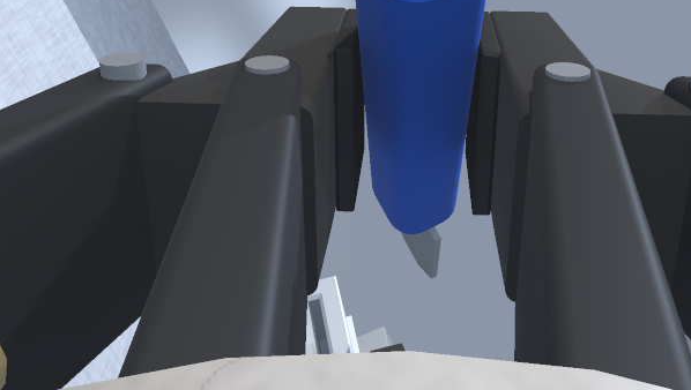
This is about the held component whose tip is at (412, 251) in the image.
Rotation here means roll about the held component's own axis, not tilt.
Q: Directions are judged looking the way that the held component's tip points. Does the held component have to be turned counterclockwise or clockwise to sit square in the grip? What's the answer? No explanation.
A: clockwise
